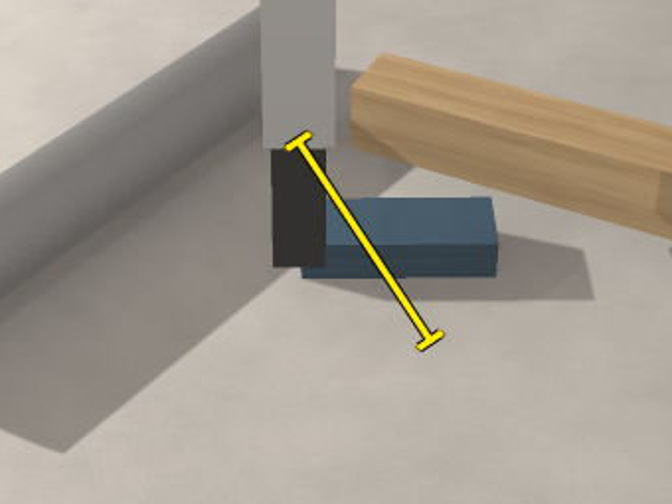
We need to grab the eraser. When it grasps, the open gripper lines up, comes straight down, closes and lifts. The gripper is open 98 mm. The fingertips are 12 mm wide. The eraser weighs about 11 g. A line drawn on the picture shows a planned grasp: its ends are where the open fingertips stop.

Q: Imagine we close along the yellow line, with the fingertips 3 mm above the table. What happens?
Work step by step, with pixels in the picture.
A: Open fingertips: [298, 141] and [430, 340]
Way in: clear.
The fingers overlap it by 8 mm from their tips.
Width at the pads: 26 mm
Once gripped, the pads press on it head-on.
Weight: about 11 g
Center of mass: [397, 237], 8 mm horizontally from the middle of where it's gripped
The pads can hold that.
Answer: It's held firmly, and lifts cleanly.
